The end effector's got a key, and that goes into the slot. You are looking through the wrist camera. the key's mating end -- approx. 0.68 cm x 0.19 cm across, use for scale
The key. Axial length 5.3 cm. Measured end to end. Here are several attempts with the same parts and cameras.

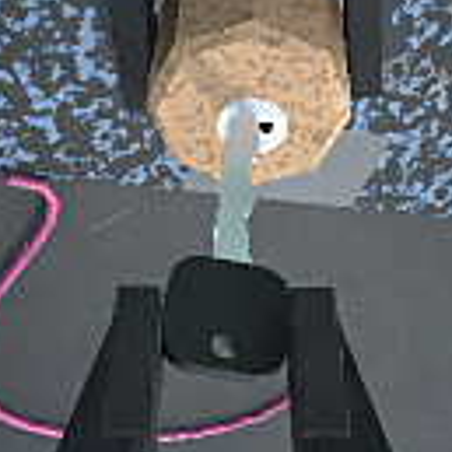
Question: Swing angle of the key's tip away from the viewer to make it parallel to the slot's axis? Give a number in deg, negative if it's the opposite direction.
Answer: +9.6
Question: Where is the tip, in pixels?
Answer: (247, 114)
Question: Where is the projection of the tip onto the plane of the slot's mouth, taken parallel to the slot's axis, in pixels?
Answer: (247, 113)

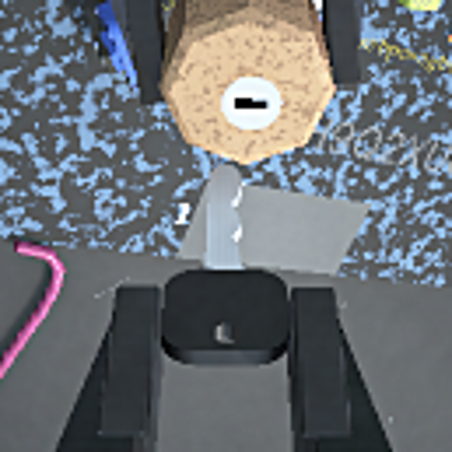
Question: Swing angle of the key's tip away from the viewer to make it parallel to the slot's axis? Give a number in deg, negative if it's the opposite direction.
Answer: 0.0
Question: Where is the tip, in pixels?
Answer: (226, 168)
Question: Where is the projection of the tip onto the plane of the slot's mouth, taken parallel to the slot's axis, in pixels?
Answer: (227, 93)

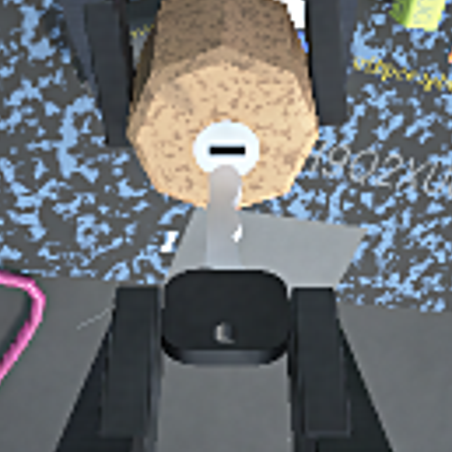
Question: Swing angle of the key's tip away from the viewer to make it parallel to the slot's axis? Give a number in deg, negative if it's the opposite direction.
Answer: 0.0
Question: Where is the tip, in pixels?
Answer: (226, 168)
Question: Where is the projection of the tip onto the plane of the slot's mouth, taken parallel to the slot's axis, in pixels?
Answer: (227, 150)

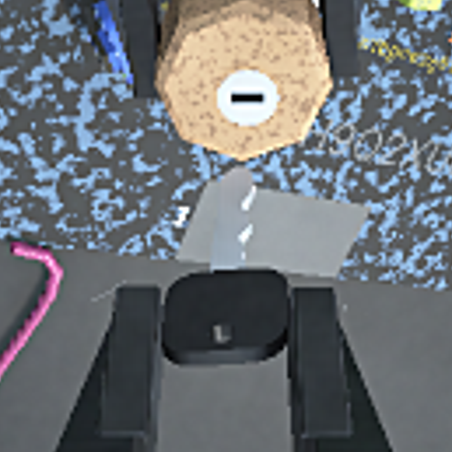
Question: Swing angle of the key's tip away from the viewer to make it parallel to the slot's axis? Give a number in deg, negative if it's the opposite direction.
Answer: -0.3
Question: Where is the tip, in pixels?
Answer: (241, 170)
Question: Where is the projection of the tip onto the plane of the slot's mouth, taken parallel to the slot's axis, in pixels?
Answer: (240, 102)

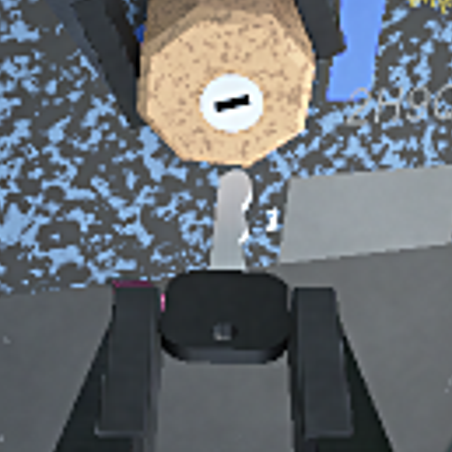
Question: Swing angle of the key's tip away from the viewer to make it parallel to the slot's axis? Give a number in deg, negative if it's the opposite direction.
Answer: -1.7
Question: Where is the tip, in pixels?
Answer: (238, 174)
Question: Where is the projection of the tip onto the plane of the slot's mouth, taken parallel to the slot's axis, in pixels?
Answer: (237, 122)

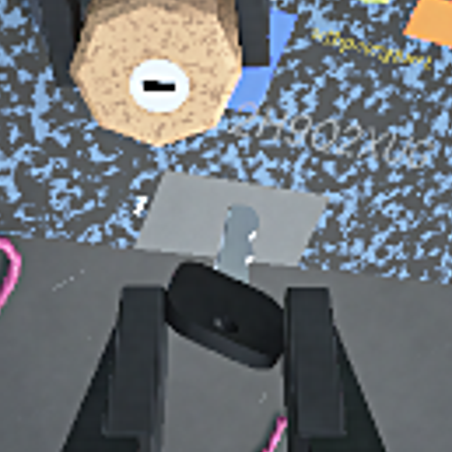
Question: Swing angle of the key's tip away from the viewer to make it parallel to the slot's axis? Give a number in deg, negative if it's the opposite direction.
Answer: -12.0
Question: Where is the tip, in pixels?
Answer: (246, 210)
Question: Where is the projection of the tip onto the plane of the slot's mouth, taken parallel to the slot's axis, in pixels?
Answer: (244, 117)

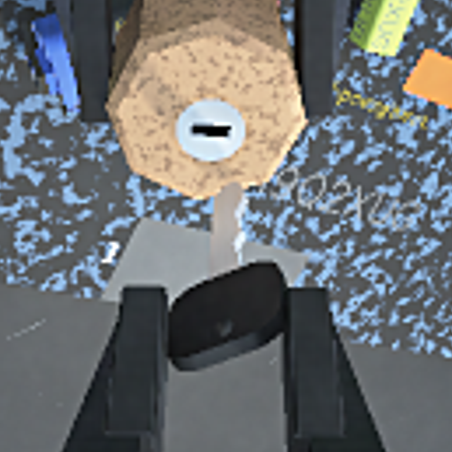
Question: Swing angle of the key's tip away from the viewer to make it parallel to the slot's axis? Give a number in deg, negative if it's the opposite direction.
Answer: -3.1
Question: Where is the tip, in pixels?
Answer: (233, 186)
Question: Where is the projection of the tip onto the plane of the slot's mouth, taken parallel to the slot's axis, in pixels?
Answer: (232, 183)

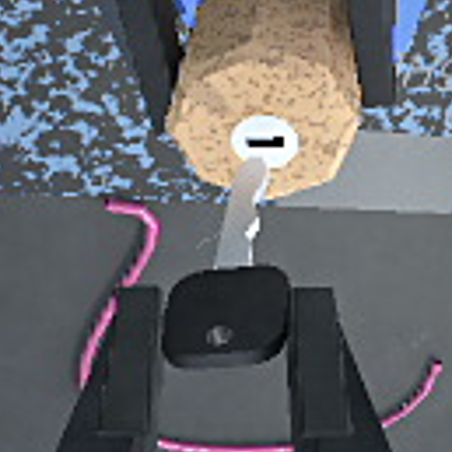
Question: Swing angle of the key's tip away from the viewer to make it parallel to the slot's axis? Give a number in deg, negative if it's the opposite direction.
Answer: -5.0
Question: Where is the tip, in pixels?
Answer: (255, 159)
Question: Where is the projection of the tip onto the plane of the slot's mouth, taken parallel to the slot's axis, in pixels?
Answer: (258, 142)
